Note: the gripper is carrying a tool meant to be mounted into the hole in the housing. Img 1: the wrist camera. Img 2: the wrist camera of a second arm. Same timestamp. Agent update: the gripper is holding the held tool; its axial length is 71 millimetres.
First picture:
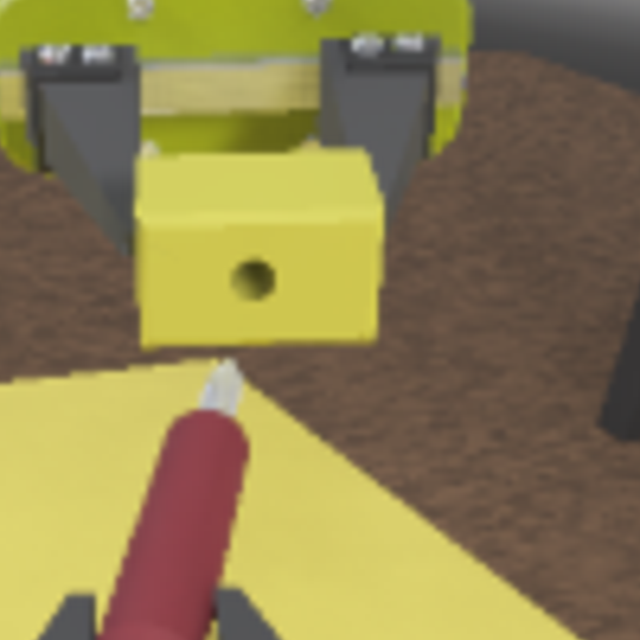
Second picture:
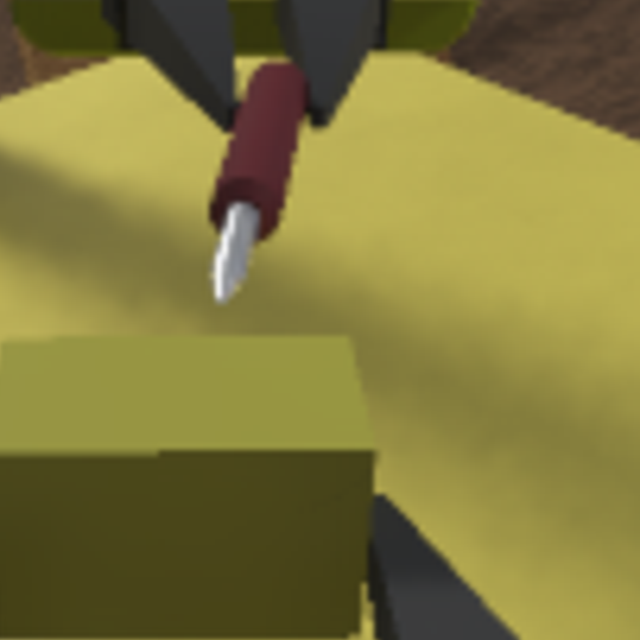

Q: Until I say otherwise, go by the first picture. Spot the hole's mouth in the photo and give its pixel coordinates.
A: [253, 280]
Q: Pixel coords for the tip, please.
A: [230, 361]
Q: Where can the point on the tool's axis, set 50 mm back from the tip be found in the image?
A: [174, 560]
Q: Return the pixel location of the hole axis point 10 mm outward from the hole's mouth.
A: [257, 311]
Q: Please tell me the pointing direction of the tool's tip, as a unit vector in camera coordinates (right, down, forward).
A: [0.16, -0.52, 0.84]
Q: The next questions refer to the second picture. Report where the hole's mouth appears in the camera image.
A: [185, 415]
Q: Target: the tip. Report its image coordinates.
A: [220, 302]
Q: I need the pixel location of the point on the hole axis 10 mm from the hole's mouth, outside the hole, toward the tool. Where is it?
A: [184, 371]
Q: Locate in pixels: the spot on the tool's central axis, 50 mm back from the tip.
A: [265, 137]
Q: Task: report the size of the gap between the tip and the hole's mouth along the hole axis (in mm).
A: 26.1 mm
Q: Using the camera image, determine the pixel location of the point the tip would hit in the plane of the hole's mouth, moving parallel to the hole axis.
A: [228, 406]
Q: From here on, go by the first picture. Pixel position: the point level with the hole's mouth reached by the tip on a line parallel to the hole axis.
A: [222, 275]
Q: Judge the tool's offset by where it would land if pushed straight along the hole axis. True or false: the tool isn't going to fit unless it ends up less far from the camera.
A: False
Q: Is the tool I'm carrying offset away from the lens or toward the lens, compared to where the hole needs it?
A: It's offset toward the lens.
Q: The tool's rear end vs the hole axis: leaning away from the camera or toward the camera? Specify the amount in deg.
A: Toward, 6.0°
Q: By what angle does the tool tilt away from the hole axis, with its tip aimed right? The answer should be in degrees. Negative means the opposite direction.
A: 8.6
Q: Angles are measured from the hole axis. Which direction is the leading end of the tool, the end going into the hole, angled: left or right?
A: right
